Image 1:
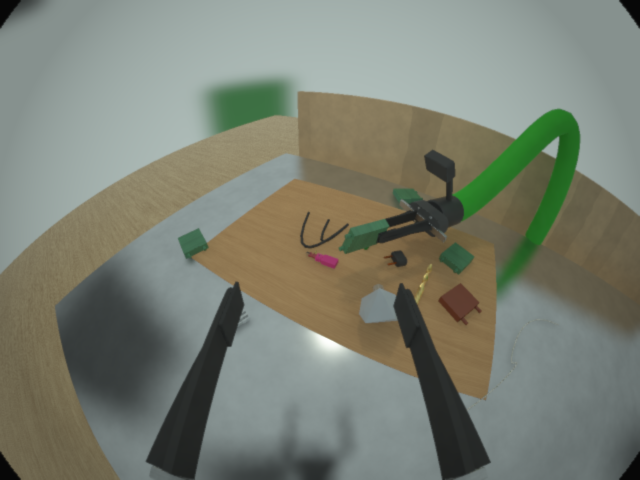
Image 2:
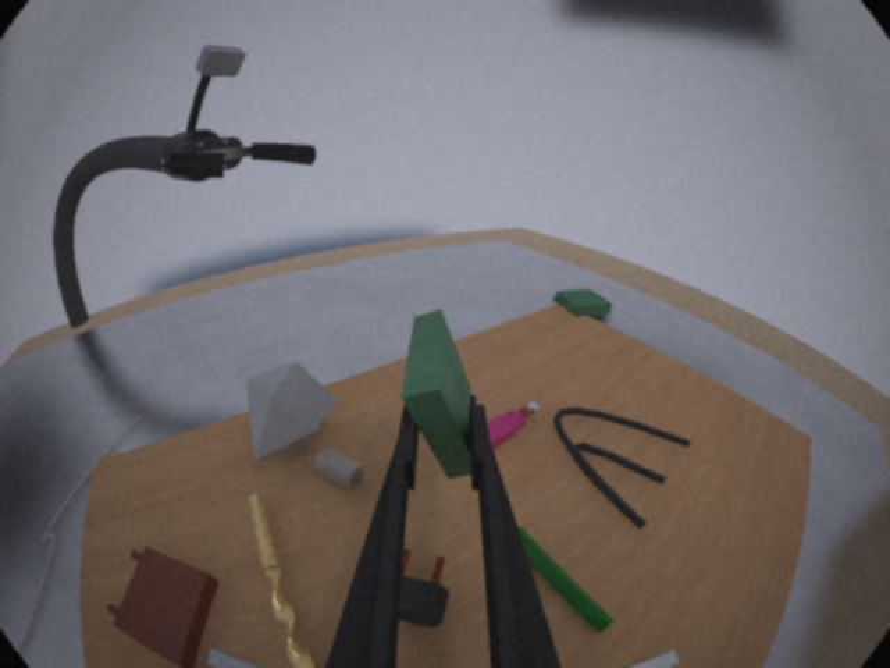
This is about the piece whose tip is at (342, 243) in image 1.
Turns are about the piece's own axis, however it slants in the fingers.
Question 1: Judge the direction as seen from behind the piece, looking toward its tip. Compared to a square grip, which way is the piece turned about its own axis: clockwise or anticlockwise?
anticlockwise
